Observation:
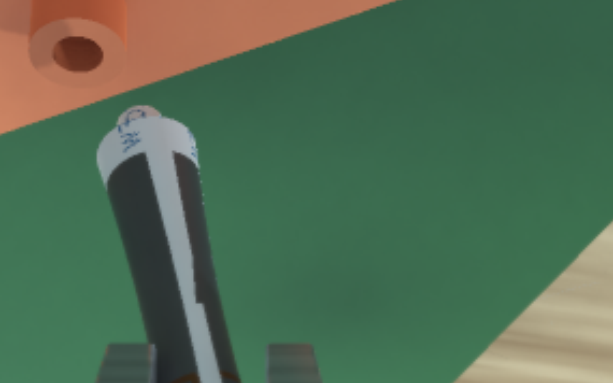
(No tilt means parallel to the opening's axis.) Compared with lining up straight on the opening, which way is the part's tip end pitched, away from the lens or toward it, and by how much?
Away from the lens, 5°
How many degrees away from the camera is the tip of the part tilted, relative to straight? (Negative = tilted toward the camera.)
5°
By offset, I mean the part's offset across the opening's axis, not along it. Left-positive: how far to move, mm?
7.9 mm
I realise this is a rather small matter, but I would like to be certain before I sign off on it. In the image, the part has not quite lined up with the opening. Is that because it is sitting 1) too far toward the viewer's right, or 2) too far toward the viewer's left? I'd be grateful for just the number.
1
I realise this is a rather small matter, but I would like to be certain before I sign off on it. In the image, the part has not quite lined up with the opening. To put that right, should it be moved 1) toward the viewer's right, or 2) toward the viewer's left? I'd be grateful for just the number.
2
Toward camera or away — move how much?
0.7 mm toward the camera.
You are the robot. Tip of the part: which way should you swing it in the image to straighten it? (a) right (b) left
a
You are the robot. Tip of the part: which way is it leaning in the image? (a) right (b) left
b
